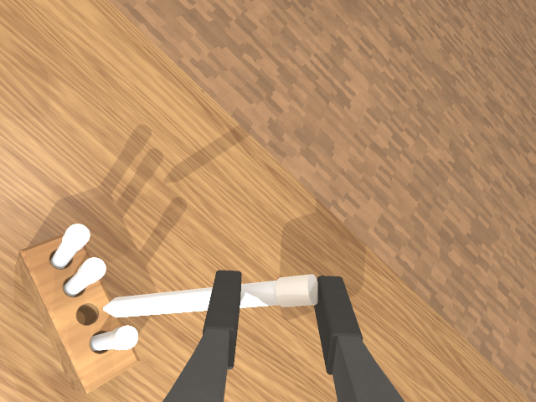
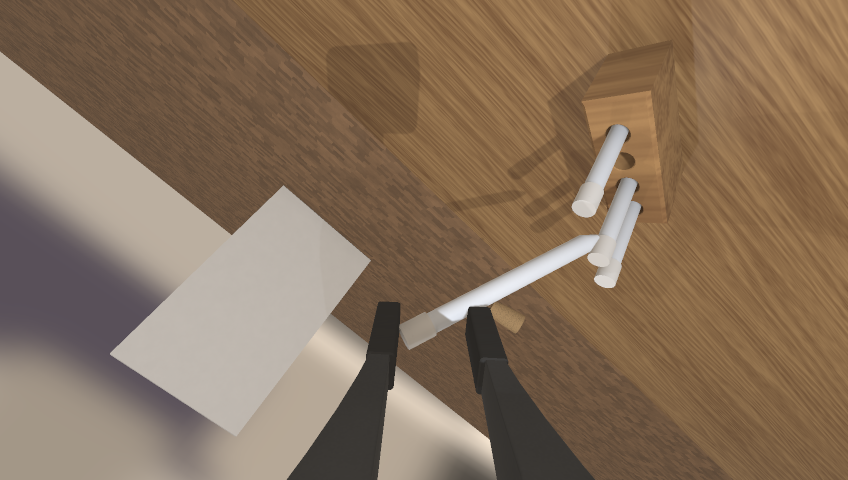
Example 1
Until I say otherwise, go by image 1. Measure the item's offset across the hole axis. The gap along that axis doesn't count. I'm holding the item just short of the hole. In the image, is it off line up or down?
down

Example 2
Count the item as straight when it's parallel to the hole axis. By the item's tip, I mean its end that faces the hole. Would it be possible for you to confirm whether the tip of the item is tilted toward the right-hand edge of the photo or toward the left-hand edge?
It is tilted toward the left-hand edge.

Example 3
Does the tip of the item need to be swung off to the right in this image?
Yes.

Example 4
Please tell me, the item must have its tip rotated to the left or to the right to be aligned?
To the right.

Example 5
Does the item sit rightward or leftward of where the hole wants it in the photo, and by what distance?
Leftward, 2 mm

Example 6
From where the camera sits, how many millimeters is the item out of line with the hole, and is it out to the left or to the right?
2 mm, to the left
